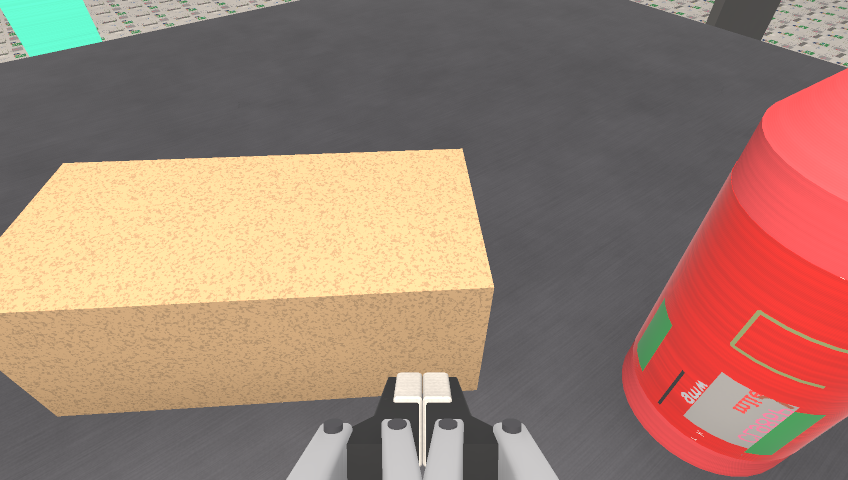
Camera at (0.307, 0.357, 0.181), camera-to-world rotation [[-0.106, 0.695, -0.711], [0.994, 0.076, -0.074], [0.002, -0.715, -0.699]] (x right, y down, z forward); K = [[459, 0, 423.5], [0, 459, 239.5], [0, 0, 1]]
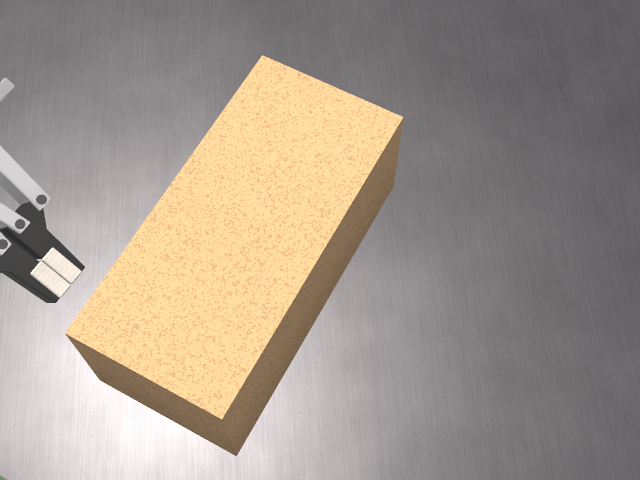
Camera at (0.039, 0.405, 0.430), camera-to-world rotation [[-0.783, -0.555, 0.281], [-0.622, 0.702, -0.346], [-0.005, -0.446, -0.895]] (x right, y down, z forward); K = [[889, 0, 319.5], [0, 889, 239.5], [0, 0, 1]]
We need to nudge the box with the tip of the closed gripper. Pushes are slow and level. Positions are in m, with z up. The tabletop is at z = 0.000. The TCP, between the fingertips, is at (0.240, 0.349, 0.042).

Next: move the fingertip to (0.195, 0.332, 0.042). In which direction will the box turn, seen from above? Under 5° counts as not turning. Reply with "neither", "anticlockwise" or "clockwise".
anticlockwise

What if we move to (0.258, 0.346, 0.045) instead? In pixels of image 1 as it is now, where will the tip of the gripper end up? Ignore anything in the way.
(403, 458)

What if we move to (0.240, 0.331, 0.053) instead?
(360, 381)

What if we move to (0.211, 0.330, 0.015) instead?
(382, 362)

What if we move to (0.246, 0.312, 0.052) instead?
(296, 394)

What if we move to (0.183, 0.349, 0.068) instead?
(439, 221)

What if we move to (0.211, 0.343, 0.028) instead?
(414, 347)
